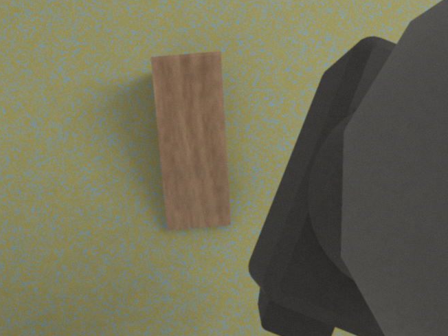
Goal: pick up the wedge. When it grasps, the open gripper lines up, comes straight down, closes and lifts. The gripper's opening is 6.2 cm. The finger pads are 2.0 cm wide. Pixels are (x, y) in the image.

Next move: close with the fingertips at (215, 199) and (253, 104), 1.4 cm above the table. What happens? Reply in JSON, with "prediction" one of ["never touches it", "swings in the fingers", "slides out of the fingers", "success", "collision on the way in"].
{"prediction": "slides out of the fingers"}
